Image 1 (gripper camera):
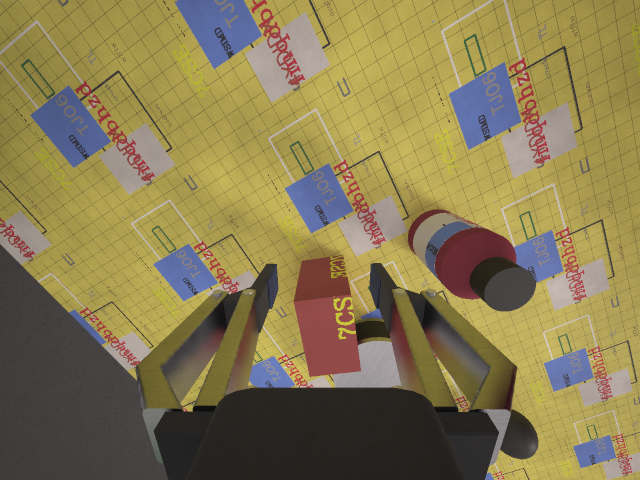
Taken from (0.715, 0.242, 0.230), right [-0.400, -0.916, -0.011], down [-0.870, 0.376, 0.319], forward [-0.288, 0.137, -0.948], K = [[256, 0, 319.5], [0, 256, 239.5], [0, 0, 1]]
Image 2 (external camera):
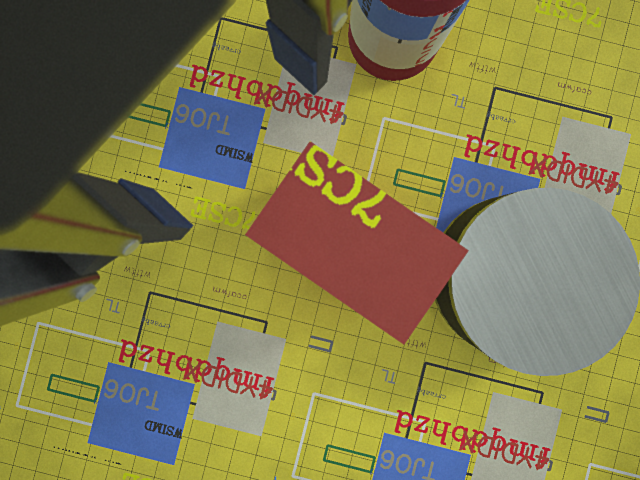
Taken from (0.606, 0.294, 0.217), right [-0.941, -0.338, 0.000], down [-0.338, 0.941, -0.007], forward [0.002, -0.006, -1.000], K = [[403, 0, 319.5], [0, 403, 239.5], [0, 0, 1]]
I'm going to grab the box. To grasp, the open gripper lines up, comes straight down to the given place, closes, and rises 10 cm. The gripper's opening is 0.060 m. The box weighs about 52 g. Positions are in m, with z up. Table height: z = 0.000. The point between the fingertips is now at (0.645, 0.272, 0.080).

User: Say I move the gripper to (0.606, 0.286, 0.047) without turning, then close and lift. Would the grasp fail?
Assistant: No.

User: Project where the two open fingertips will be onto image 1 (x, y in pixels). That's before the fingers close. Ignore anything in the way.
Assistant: (290, 304) and (363, 303)

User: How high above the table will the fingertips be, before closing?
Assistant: 0.047 m

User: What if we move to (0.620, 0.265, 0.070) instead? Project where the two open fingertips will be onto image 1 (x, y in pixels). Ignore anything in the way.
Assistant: (304, 296) and (388, 295)

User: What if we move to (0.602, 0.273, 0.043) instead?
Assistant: (306, 299) and (378, 299)

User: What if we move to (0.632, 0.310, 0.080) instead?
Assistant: (236, 311) and (323, 311)

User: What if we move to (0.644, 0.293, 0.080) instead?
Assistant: (250, 289) and (340, 288)

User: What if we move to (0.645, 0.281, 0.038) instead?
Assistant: (276, 257) and (350, 256)

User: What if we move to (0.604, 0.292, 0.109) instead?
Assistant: (270, 366) and (370, 366)

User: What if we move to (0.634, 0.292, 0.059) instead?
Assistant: (264, 285) and (344, 284)
